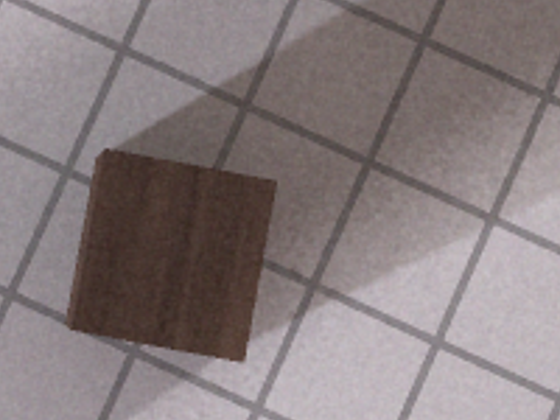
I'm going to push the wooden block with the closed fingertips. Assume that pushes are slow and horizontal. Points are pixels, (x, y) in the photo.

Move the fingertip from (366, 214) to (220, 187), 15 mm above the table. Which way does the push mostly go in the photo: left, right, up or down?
left

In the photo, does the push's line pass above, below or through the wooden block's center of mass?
Above it

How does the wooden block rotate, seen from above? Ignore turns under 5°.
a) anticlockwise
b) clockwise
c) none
a
